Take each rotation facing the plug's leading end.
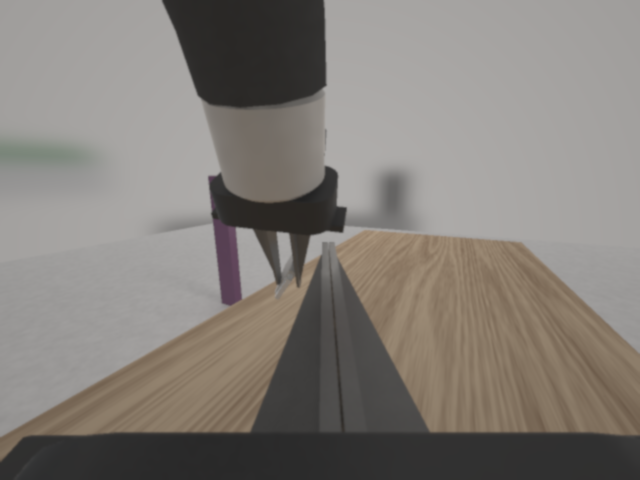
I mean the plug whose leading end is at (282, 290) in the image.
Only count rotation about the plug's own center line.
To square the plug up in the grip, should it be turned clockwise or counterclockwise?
Counterclockwise
